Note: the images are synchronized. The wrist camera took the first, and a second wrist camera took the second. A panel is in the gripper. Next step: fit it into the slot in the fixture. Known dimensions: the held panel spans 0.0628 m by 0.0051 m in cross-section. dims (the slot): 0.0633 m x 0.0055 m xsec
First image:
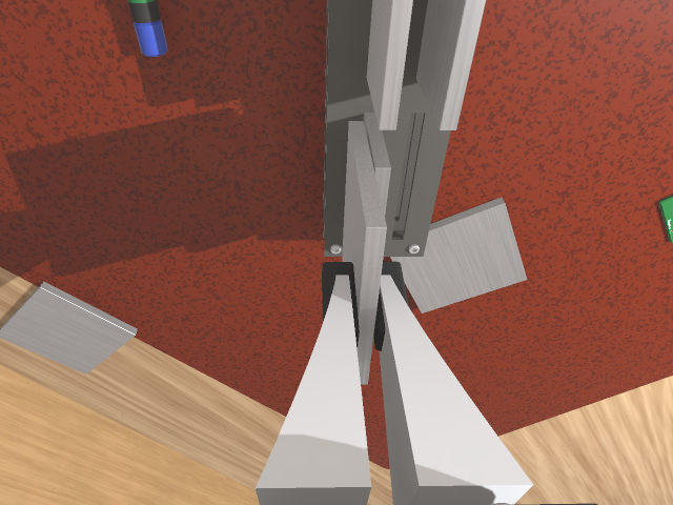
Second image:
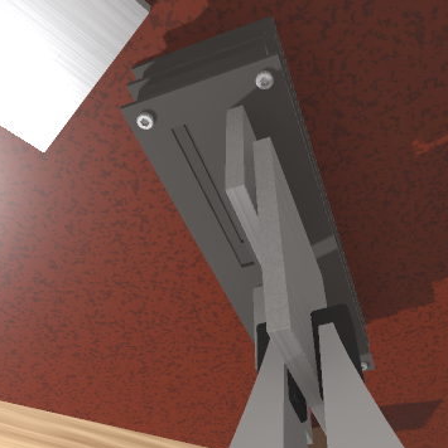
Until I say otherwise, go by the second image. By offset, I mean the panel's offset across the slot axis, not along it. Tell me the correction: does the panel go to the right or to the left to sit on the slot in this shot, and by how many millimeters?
To the left, 24.4 millimeters
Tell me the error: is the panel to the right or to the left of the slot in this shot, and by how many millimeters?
To the right, 24.4 millimeters
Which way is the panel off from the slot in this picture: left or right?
right
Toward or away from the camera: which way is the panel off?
Toward the camera
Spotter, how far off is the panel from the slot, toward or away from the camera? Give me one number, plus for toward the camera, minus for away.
+4.6 mm
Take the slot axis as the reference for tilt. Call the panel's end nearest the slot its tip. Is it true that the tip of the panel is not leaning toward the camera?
No
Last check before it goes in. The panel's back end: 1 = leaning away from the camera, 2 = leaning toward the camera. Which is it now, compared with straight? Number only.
1
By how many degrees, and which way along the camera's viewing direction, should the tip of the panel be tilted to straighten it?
3° away from the camera
